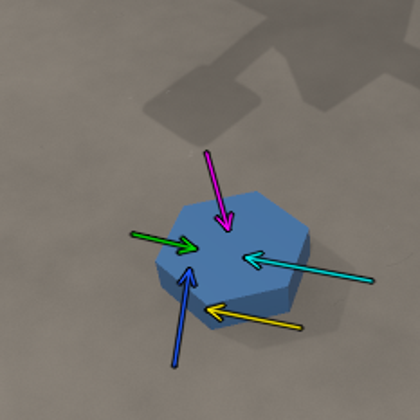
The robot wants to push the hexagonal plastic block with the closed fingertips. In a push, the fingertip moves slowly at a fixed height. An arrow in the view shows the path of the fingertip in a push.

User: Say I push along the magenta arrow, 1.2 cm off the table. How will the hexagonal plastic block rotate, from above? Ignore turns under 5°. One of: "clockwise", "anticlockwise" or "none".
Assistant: none

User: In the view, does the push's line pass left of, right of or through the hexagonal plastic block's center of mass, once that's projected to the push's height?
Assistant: Through it

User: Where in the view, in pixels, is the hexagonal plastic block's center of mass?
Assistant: (235, 257)

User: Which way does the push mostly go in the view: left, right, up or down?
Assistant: down
